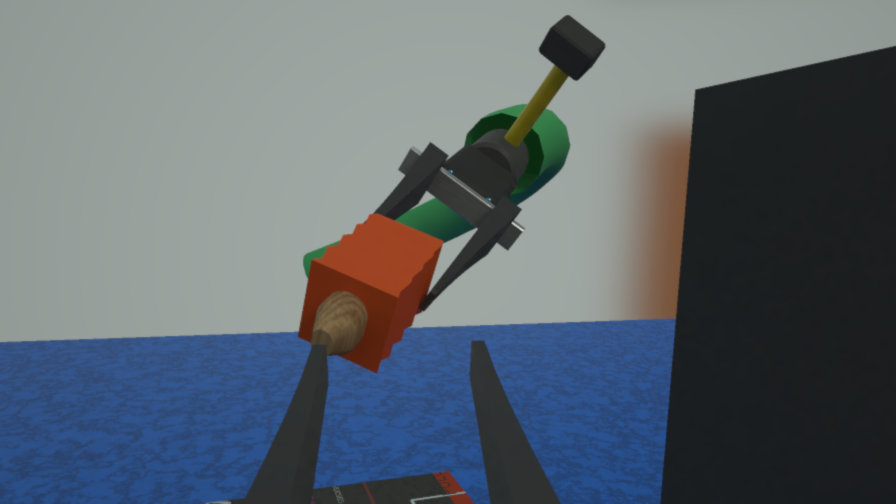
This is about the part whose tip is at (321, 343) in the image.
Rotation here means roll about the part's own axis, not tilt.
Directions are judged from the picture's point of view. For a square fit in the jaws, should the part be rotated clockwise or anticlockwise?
Clockwise
